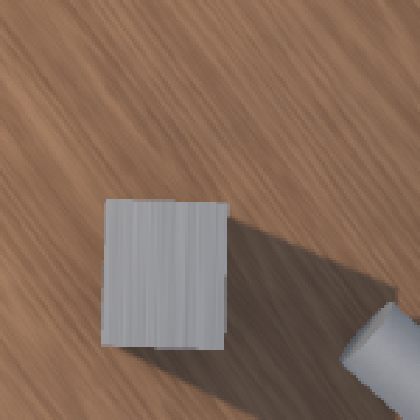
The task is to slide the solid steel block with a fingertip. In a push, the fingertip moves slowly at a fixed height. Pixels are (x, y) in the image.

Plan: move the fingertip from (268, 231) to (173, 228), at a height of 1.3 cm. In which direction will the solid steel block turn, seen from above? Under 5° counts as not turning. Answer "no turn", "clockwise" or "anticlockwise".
anticlockwise
